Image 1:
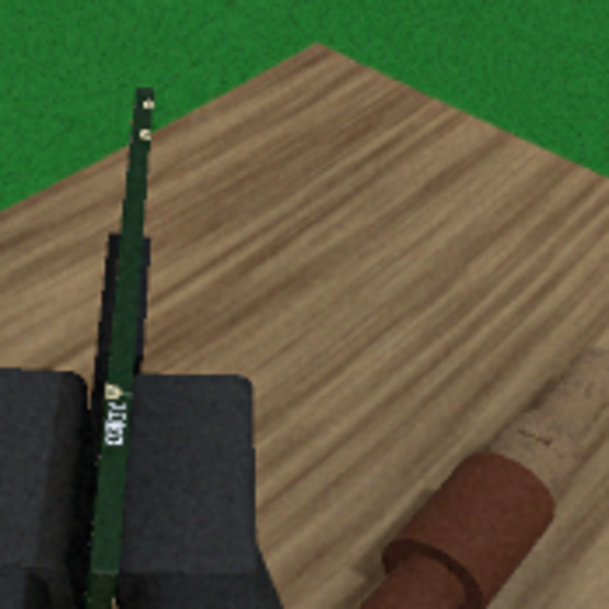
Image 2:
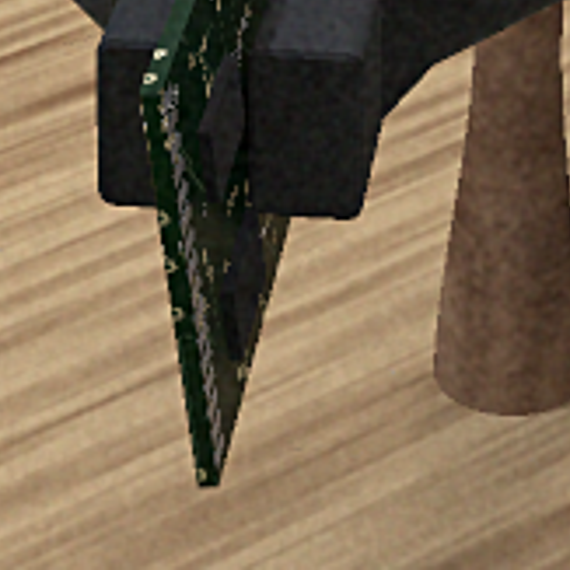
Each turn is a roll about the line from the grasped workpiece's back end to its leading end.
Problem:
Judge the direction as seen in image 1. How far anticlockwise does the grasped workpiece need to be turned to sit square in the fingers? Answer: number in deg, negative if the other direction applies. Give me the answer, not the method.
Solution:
+7
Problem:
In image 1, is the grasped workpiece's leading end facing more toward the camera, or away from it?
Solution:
away
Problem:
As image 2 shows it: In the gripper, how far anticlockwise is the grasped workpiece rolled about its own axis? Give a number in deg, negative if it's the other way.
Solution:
+7
